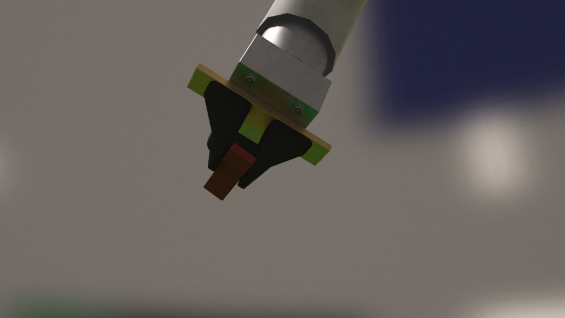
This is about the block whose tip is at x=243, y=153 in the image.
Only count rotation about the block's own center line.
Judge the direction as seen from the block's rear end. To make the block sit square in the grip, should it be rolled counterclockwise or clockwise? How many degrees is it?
clockwise, 6°

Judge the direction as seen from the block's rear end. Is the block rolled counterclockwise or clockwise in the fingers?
counterclockwise

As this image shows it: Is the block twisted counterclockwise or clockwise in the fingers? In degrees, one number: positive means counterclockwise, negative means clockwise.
-6
